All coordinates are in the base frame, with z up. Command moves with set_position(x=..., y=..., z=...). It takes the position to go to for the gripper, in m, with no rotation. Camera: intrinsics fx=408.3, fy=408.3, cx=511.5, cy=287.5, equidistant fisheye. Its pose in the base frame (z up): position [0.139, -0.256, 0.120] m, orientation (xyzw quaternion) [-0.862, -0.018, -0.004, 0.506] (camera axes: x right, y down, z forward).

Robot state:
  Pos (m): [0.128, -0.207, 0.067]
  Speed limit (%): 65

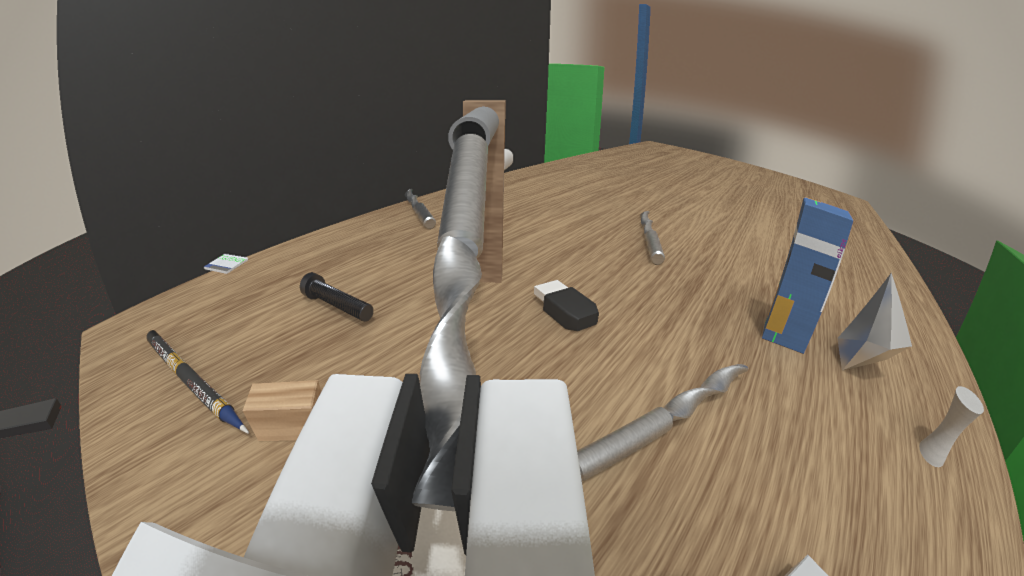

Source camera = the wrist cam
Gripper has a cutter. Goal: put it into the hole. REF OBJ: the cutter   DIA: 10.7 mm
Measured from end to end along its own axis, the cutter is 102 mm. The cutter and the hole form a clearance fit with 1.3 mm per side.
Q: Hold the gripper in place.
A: set_position(x=0.128, y=-0.207, z=0.067)
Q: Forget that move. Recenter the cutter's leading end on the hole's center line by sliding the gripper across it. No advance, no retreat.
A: set_position(x=0.123, y=-0.207, z=0.065)
